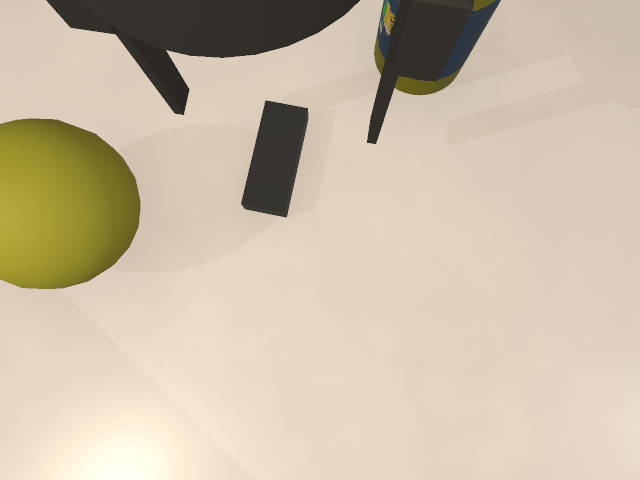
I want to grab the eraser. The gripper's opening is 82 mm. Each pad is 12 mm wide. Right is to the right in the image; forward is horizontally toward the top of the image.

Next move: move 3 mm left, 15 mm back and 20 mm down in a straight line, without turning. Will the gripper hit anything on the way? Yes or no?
No
